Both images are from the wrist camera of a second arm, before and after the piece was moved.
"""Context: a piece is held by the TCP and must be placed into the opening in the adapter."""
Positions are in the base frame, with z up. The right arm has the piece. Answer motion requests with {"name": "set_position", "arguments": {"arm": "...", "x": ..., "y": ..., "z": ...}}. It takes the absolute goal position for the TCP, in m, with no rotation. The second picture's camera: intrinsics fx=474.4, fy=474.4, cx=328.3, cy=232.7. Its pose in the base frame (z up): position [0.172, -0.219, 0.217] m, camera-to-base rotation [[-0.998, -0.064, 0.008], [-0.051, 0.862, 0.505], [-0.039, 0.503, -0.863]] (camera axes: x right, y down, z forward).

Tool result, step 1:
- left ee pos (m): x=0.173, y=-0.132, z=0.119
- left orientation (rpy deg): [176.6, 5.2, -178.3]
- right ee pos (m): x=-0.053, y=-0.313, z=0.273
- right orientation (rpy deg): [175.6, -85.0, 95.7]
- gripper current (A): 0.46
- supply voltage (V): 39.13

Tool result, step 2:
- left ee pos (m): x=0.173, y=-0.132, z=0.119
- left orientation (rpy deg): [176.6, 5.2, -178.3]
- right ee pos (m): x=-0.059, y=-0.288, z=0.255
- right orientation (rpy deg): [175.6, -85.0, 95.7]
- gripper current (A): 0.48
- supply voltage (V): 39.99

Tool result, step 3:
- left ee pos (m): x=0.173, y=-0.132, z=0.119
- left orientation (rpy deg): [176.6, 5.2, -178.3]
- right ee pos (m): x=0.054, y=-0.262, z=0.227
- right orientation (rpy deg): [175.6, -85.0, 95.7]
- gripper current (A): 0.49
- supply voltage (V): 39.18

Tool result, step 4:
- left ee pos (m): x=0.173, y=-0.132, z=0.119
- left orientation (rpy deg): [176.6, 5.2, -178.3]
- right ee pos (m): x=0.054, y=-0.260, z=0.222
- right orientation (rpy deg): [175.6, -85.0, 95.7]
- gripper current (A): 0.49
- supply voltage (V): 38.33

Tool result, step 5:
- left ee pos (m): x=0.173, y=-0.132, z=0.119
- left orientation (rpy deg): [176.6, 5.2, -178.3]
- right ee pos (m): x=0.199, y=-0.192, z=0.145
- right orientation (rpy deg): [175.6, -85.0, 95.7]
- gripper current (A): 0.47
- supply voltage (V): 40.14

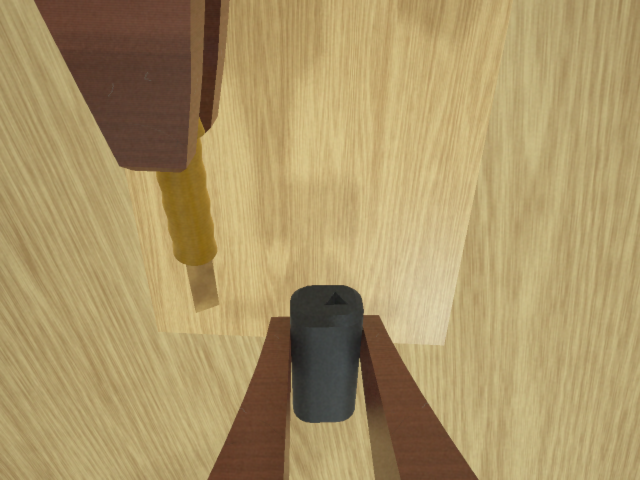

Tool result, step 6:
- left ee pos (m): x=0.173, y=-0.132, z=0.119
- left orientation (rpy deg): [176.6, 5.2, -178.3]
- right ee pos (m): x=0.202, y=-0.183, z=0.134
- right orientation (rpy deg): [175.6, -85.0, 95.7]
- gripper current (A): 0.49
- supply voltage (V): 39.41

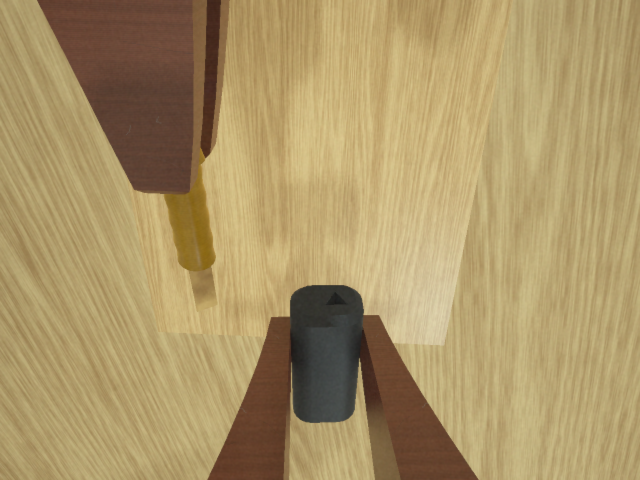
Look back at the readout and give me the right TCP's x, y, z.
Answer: x=0.202, y=-0.183, z=0.134
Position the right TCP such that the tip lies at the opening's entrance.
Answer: {"name": "set_position", "arguments": {"arm": "right", "x": 0.171, "y": -0.183, "z": 0.129}}
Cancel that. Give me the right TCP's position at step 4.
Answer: x=0.054, y=-0.260, z=0.222
